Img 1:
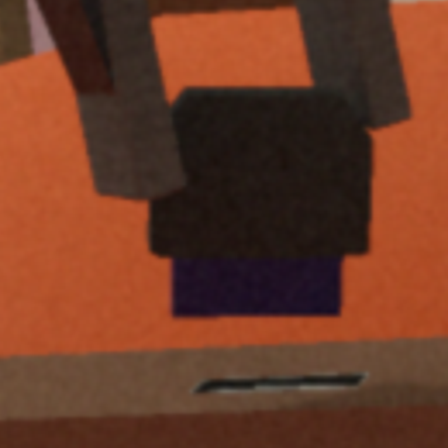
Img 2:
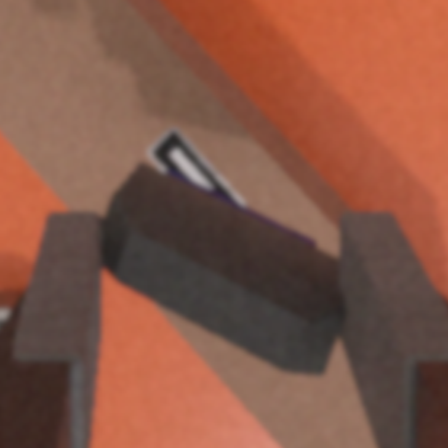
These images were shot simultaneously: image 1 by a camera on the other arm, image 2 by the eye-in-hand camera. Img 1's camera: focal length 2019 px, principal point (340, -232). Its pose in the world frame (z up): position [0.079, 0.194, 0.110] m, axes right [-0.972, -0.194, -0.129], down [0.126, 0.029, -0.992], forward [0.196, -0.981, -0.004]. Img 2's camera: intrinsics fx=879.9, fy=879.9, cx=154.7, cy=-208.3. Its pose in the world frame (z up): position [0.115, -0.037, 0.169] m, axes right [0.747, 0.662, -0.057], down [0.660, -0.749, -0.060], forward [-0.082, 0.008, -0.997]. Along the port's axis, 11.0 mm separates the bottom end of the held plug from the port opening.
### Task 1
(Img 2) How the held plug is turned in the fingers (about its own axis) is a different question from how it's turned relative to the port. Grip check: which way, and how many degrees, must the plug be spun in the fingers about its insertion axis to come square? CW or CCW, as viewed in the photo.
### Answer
CCW 23°

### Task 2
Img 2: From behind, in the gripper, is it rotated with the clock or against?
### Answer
with

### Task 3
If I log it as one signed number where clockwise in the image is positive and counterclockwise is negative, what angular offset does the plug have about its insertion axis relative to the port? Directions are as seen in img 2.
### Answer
-25°

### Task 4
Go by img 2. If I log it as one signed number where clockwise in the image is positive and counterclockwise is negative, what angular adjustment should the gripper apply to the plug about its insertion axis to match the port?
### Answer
25°

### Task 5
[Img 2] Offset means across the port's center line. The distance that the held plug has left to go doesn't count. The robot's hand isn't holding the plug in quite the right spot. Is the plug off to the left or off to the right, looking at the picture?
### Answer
It's off to the right.

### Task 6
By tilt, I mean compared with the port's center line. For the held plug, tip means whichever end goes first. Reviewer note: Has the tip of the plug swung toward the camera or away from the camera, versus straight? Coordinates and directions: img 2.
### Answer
The tip has swung 7° away from the camera.

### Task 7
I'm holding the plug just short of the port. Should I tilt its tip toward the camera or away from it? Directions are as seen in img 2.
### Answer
Toward the camera.

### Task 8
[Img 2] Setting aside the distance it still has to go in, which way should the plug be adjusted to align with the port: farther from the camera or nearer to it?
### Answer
Farther

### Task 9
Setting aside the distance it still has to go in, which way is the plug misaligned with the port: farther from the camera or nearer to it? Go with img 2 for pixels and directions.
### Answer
Nearer

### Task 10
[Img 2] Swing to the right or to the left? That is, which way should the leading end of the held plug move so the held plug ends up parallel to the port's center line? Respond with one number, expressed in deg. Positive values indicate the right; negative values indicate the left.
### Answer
-7
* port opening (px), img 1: (279, 383)
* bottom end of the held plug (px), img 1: (255, 313)
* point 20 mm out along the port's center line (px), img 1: (260, 241)
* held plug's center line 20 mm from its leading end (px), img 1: (260, 169)
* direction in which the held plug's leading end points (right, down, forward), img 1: [-0.04, 1.00, 0.03]
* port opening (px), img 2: (213, 198)
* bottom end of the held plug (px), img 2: (234, 218)
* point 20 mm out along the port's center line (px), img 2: (215, 256)
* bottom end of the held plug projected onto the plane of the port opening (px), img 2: (232, 189)
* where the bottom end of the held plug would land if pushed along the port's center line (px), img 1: (265, 391)

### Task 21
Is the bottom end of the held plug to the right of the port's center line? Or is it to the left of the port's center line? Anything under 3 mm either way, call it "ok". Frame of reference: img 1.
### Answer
ok
